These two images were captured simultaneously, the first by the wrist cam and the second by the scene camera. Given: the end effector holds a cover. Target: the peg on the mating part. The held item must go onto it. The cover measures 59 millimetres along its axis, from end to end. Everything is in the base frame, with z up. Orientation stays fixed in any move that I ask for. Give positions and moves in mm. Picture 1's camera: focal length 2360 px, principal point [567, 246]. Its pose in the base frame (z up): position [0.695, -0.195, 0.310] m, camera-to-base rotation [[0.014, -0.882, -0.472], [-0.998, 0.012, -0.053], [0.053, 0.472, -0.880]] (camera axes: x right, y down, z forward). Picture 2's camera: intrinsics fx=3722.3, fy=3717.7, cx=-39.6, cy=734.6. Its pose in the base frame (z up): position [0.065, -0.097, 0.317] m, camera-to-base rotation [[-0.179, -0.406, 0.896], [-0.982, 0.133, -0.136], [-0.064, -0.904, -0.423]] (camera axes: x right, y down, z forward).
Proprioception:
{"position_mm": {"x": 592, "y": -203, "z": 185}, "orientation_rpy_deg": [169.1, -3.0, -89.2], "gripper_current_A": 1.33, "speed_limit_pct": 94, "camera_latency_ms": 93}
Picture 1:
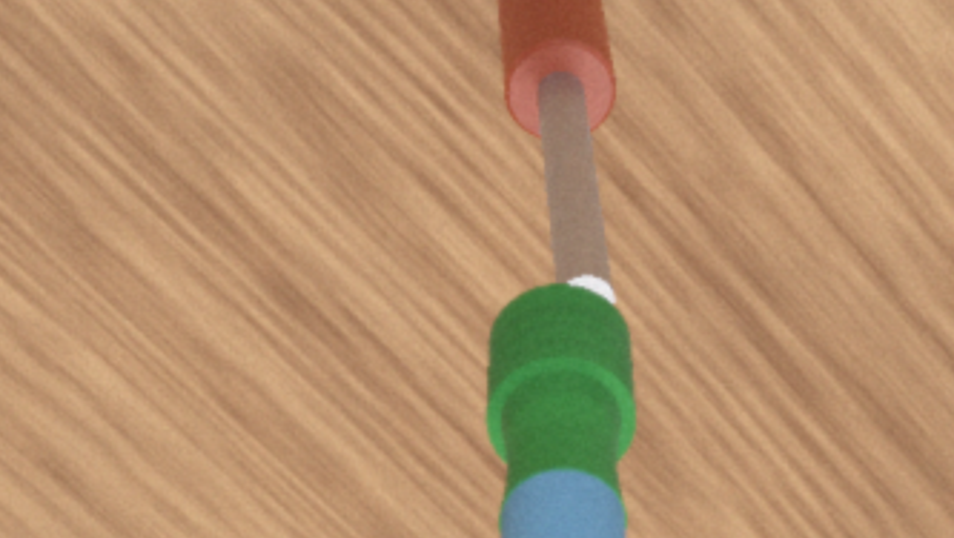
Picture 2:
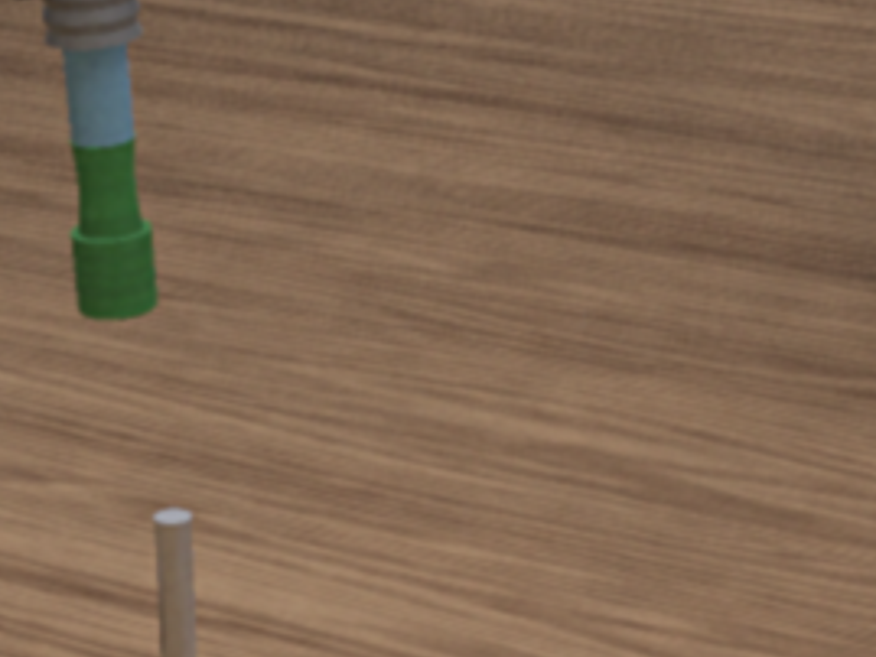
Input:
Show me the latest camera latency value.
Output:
93 ms

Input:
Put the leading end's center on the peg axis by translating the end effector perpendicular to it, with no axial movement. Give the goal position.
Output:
{"x": 579, "y": -207, "z": 185}

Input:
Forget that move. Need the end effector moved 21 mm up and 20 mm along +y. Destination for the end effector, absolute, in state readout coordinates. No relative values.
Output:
{"x": 592, "y": -183, "z": 206}
